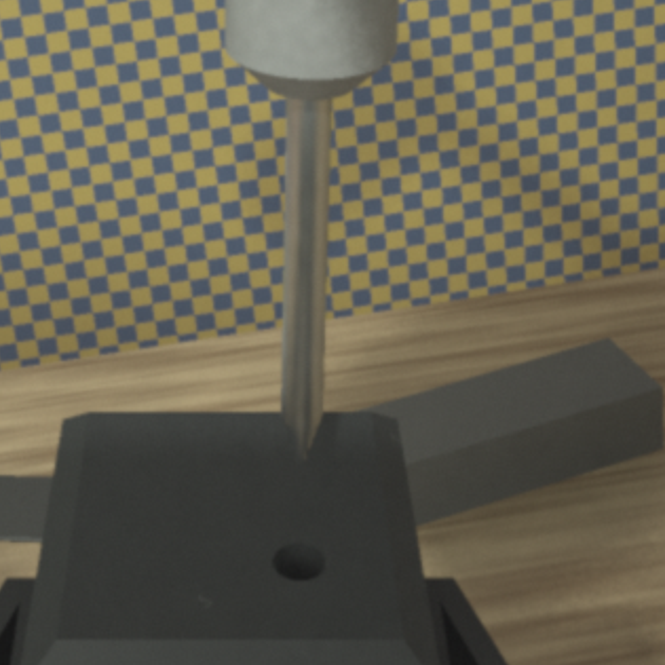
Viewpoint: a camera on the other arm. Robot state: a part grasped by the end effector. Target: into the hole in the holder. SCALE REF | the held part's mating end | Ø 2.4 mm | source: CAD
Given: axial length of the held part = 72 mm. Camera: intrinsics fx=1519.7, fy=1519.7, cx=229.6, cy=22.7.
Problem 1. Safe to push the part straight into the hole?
Yes. It's lined up and straight, so guide it straight in.
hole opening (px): [299, 561]
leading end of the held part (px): [300, 463]
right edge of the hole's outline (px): [326, 563]
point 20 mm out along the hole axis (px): [305, 264]
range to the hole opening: 9.5 cm
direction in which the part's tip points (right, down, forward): [0.00, 0.94, 0.35]
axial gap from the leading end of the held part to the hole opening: 0.7 cm
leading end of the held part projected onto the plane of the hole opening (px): [298, 562]
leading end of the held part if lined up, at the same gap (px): [301, 463]
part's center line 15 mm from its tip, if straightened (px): [305, 232]
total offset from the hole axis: 0.0 cm
